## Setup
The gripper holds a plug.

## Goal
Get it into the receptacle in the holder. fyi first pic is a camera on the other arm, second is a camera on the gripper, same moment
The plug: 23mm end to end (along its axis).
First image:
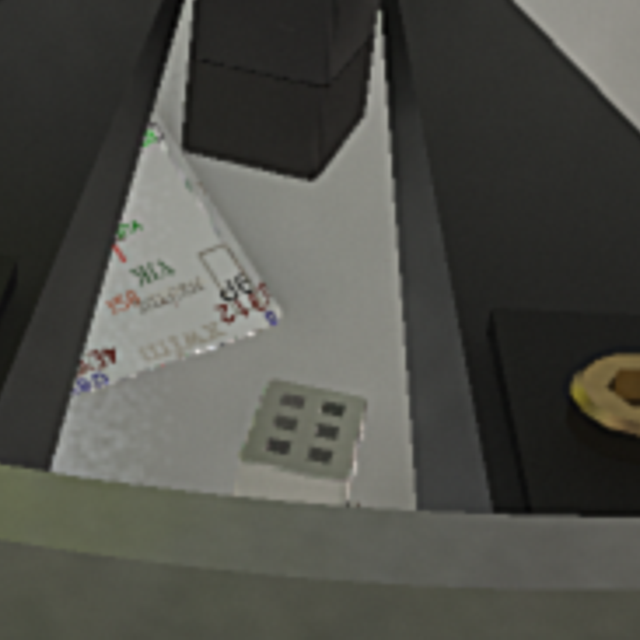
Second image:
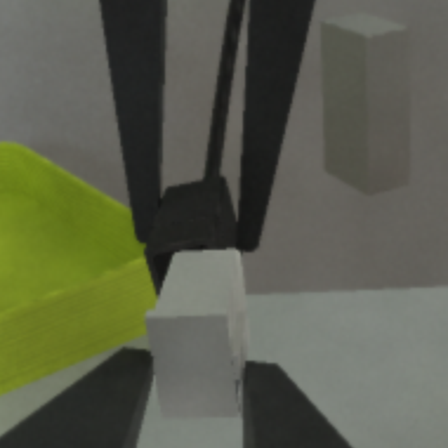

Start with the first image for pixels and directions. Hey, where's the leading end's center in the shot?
(306, 427)
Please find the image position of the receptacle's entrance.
(276, 133)
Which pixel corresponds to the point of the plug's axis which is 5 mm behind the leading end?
(299, 464)
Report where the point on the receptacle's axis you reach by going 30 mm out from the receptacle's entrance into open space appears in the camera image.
(251, 374)
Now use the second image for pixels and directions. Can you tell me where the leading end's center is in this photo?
(211, 293)
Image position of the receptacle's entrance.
(189, 286)
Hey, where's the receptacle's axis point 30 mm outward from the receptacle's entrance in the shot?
(171, 369)
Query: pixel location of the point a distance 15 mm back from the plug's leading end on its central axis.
(199, 341)
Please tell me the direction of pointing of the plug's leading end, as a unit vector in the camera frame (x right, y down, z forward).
[0.10, -0.42, 0.90]
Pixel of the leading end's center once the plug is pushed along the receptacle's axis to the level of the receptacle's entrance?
(223, 225)
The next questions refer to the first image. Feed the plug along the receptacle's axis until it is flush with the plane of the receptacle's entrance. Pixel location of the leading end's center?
(335, 197)
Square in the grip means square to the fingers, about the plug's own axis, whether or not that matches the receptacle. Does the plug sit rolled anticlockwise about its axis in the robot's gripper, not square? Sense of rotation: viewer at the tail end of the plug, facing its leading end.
Yes
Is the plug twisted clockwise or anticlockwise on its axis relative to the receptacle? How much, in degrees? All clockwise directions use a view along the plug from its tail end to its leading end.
8 degrees clockwise
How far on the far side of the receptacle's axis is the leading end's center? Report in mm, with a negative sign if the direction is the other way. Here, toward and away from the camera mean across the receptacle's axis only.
-13.2
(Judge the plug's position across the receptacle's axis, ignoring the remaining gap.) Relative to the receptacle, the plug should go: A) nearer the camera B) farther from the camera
B
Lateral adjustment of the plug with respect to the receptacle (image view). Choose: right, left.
Left
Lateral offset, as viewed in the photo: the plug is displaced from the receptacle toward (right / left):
Right
